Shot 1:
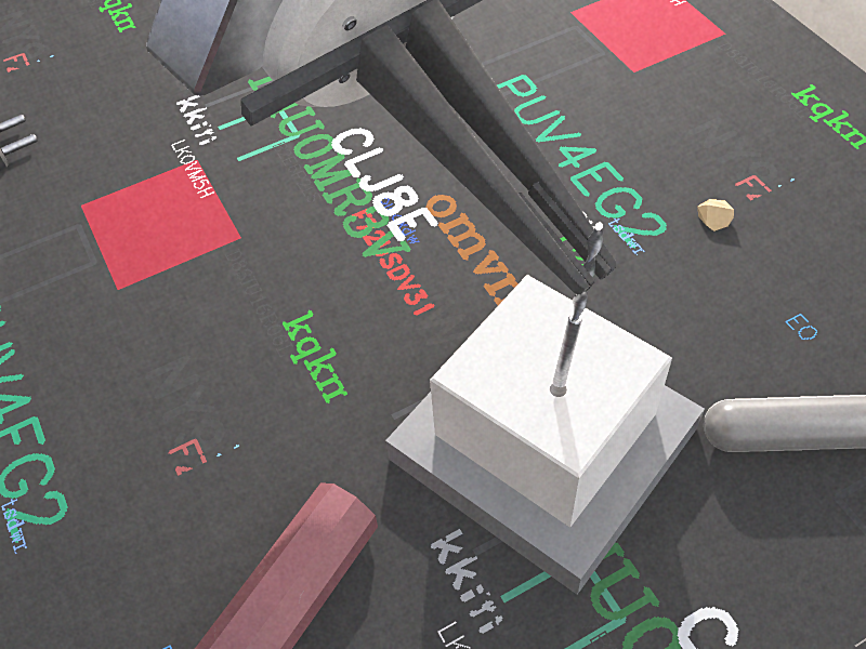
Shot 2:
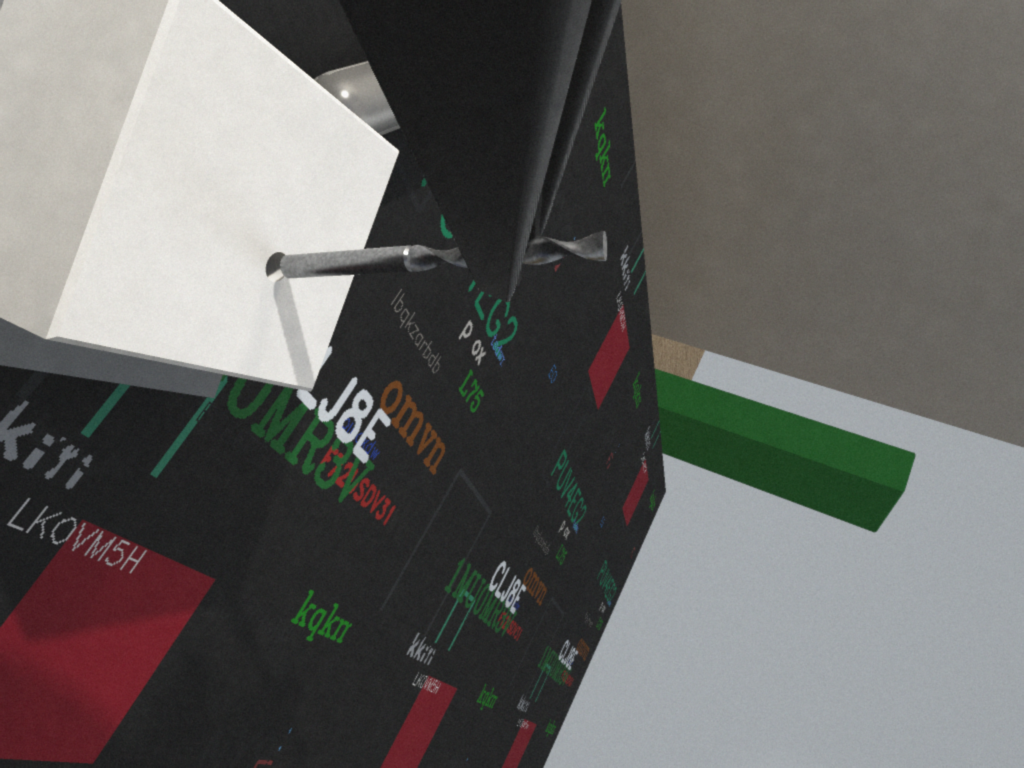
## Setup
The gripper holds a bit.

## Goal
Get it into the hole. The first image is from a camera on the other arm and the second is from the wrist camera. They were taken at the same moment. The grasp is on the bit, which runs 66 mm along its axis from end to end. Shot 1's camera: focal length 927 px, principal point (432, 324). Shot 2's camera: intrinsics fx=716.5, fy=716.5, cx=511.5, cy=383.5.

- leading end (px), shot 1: (558, 383)
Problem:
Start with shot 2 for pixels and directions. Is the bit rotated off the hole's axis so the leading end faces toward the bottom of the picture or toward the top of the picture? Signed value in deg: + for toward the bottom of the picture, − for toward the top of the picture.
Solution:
17.1
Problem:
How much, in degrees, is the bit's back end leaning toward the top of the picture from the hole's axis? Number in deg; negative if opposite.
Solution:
17.1
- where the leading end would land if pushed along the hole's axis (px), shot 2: (277, 263)
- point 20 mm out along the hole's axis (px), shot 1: (561, 358)
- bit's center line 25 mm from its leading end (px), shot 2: (391, 259)
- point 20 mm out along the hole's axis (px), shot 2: (354, 293)
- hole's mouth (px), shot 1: (558, 389)
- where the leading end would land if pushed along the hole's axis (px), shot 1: (558, 387)
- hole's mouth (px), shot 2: (277, 266)
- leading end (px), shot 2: (286, 266)
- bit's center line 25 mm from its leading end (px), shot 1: (572, 329)
